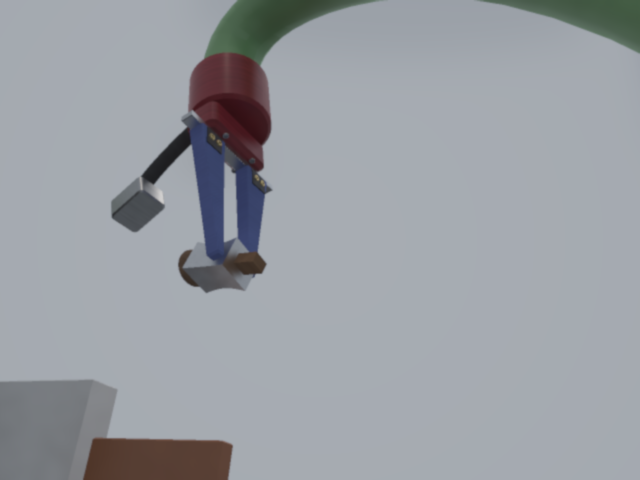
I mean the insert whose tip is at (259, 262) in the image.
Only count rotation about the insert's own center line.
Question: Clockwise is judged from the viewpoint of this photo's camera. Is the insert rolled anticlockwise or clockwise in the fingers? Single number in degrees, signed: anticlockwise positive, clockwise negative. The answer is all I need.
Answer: -12

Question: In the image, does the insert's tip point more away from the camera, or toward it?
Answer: Toward
